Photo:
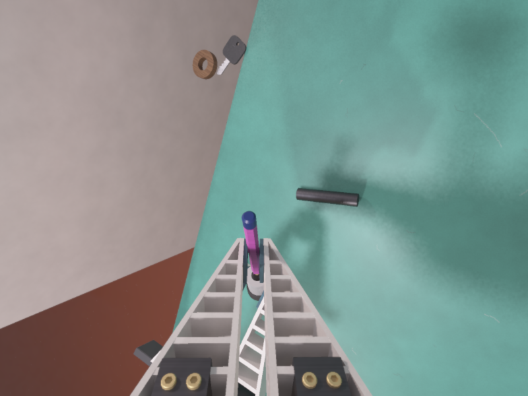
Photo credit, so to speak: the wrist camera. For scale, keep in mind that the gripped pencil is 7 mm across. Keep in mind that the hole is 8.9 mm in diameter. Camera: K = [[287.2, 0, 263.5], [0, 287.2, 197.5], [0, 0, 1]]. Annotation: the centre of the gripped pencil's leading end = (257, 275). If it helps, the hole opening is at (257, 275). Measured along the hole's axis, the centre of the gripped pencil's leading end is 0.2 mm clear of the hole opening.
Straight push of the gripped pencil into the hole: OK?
Yes. It's lined up and straight, so push it straight in.
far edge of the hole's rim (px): (256, 269)
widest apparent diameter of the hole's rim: 12 px
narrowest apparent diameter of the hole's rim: 12 px
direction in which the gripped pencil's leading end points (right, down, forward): [0.03, 0.55, 0.83]
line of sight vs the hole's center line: 18.6 degrees
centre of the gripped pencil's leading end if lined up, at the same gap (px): (257, 275)
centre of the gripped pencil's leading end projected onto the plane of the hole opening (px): (257, 275)
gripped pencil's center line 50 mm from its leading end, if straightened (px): (252, 247)
